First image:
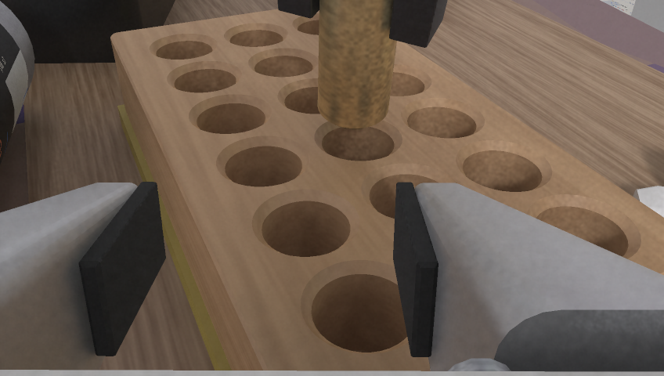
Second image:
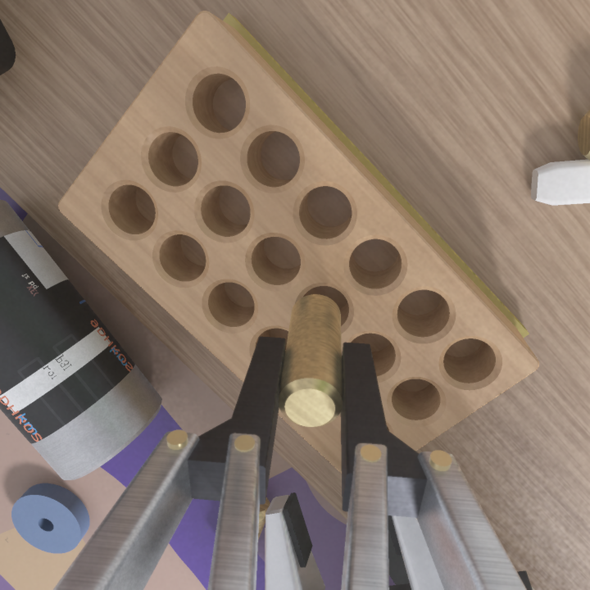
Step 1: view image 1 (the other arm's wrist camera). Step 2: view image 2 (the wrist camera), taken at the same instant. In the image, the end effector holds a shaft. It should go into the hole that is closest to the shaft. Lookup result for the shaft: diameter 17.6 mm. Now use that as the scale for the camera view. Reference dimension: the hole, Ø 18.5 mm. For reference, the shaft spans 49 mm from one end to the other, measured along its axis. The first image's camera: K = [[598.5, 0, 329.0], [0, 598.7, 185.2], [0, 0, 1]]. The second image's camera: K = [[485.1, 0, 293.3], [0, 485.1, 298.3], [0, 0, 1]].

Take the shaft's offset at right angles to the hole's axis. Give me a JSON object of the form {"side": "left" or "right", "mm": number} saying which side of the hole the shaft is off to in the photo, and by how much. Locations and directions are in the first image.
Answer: {"side": "left", "mm": 1.7}
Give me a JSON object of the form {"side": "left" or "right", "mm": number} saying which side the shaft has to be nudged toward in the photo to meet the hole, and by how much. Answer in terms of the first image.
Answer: {"side": "right", "mm": 1.7}
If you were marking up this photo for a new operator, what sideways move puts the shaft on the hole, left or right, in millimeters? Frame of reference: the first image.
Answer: Right, 1.7 mm
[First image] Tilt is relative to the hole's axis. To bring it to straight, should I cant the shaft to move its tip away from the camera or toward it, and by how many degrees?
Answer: Tip toward the camera, 11°
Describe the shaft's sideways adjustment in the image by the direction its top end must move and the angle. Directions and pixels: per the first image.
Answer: Left, 2°
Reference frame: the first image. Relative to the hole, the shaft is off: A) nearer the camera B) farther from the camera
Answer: B
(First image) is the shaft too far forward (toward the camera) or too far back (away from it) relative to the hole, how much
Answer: too far back, 2.1 mm
